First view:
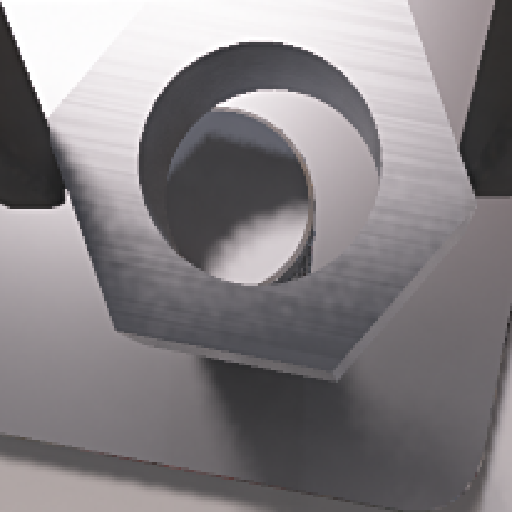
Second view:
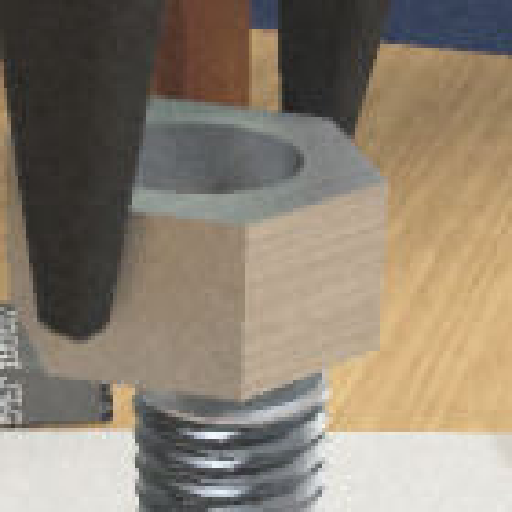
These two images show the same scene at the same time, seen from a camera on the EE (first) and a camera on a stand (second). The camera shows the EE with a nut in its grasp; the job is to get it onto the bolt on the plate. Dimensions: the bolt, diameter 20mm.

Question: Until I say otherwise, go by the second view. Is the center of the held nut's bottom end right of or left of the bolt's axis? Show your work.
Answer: Leading end at [192, 325], bolt at [231, 370]
Gap along the axis ≈ 6.8 mm
Pushed straight on, it lands at [192, 388]
Its miss has a component of 38.5 px left
Scale that way ≈ 10.16 px/mm
Offset = 38.5 / 10.16 = 3.8 mm
Final answer: Left

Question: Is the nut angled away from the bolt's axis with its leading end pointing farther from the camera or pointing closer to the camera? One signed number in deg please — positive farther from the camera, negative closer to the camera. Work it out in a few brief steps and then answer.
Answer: If it were straight, the nut would be seen about 65° from end-on
It's seen about 67° from end-on
Its back end leans 67 - 65 = 2° farther from the camera, so its leading end points closer to the camera
Final answer: -2

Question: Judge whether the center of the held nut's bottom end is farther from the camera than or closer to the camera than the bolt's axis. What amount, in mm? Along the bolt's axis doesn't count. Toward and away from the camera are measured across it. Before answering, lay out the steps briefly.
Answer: Leading end at [192, 325], bolt at [231, 370]
Gap along the axis ≈ 6.8 mm
Pushed straight on, it lands at [192, 388]
Its miss has a component of 18.3 px closer to the camera
Scale that way ≈ 4.49 px/mm
Offset = 18.3 / 4.49 = 4.1 mm
Final answer: 4.1 mm closer
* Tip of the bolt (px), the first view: [217, 201]
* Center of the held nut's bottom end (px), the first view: [272, 198]
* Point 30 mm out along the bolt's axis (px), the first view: [199, 137]
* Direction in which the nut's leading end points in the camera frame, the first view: [0.02, 0.00, 1.00]
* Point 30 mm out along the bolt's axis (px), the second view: [229, 80]
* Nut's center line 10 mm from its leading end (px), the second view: [193, 227]
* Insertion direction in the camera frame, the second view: [-0.04, 0.86, 0.51]
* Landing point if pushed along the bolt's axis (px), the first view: [273, 209]
